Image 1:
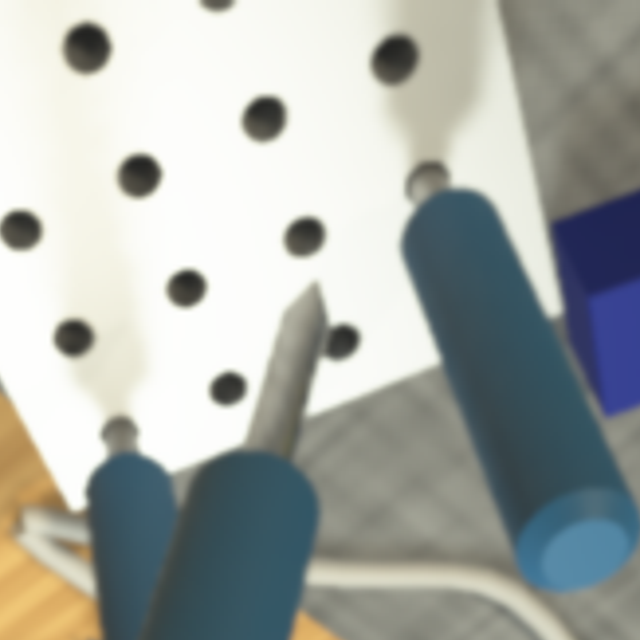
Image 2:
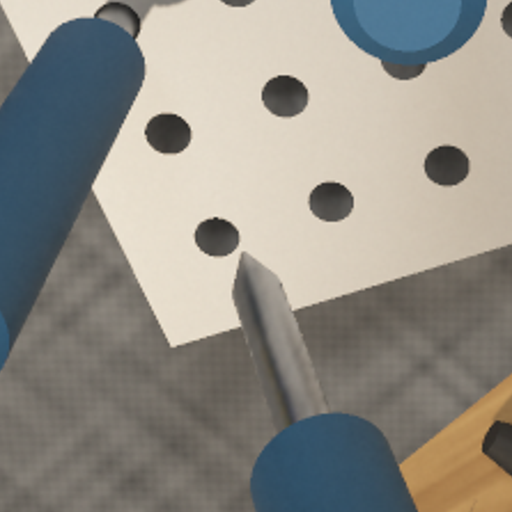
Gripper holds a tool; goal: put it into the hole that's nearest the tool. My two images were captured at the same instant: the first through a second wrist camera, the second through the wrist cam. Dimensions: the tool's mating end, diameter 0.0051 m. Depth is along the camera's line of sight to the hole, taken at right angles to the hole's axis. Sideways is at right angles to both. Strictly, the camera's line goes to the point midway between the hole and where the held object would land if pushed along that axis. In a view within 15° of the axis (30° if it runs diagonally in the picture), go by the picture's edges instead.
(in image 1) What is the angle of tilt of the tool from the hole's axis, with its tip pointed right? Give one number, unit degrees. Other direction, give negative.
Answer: 16.8
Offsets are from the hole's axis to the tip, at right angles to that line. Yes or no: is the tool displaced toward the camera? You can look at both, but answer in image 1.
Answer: Yes
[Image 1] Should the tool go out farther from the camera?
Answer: Yes
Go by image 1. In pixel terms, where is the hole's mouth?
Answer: [264, 119]
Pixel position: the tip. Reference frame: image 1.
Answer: [316, 281]
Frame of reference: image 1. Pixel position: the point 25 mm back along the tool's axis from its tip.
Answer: [276, 423]
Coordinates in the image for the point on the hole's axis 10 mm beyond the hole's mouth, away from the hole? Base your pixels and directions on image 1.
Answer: [277, 160]
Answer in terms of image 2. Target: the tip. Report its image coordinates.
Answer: [244, 254]
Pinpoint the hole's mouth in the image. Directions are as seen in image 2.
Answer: [285, 96]
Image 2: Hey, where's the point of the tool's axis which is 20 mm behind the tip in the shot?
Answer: [281, 358]
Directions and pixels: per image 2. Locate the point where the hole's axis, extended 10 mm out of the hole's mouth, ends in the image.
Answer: [275, 130]
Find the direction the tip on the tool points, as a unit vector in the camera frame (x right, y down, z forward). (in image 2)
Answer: [-0.32, -0.36, 0.88]
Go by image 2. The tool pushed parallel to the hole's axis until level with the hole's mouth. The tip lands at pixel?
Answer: [286, 103]
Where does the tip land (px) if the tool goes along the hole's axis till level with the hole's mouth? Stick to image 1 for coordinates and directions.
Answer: [263, 111]
